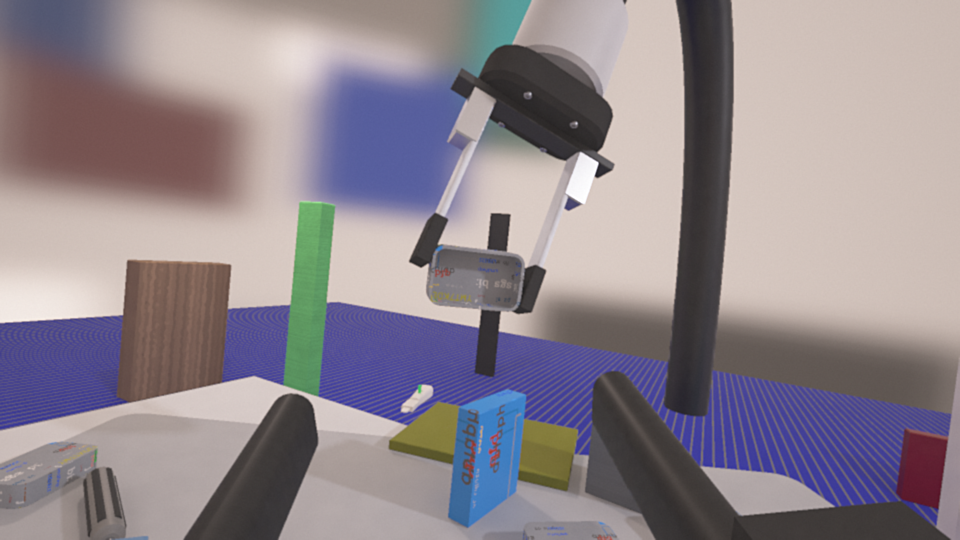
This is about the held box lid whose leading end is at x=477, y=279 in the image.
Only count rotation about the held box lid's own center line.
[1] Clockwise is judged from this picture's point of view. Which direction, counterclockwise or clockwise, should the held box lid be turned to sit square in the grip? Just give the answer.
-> clockwise
